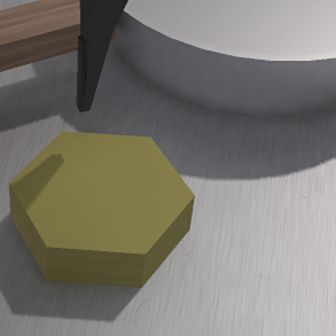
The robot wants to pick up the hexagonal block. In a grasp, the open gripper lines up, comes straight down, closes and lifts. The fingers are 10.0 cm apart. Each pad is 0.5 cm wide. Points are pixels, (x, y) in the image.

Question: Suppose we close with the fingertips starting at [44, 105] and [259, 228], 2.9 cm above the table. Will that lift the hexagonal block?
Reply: No
